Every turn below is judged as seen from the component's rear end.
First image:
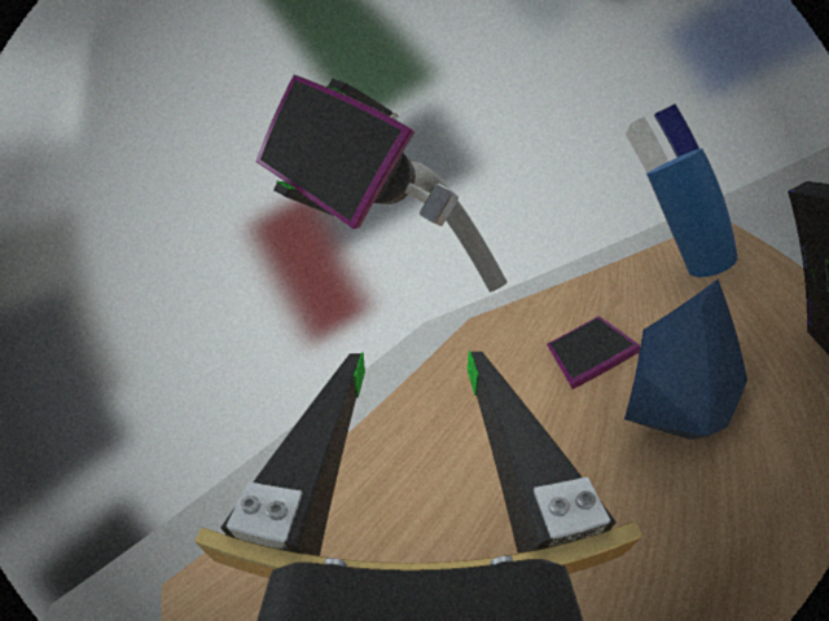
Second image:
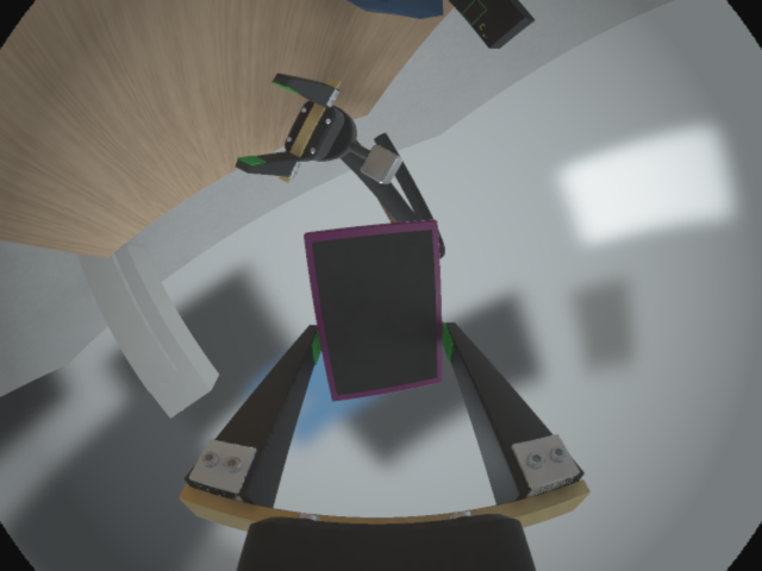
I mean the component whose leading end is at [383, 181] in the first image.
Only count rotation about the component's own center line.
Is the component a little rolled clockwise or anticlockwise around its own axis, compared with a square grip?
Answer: clockwise

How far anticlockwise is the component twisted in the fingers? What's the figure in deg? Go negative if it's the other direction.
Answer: -10
